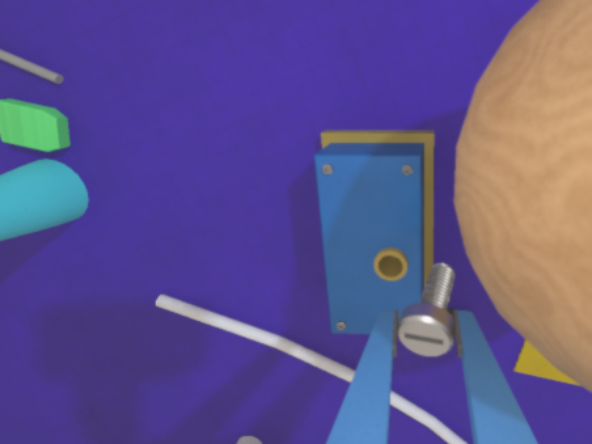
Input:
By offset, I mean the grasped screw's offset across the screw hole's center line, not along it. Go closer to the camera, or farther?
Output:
Farther.
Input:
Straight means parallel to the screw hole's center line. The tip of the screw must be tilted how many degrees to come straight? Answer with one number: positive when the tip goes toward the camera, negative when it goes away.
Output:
-14°
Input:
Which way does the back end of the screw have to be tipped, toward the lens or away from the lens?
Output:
Toward the lens
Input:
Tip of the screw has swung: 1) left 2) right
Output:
2
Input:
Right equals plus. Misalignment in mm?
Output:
21.4 mm
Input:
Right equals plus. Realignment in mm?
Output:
-21.4 mm
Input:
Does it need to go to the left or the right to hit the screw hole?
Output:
left
